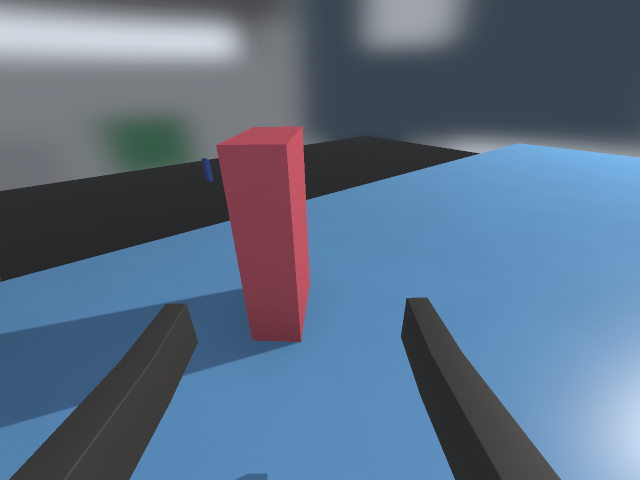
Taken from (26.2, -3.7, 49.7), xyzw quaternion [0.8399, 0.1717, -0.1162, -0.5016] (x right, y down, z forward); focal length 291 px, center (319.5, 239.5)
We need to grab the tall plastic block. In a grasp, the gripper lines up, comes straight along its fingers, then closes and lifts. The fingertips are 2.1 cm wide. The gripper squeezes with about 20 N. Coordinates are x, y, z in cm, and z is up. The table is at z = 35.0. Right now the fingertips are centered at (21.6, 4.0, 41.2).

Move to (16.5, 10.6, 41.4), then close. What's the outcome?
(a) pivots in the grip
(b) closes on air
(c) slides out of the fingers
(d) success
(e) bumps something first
d
